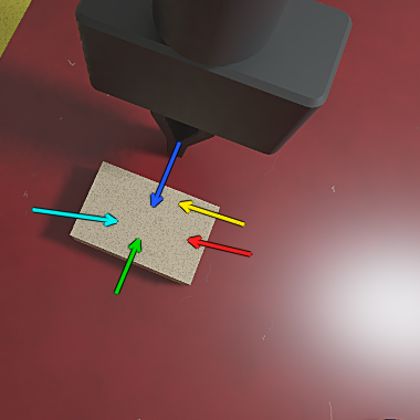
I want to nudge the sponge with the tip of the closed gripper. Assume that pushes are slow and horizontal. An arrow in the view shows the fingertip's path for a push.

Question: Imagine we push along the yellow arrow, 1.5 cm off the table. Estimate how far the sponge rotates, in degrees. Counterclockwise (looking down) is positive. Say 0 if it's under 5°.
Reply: 12
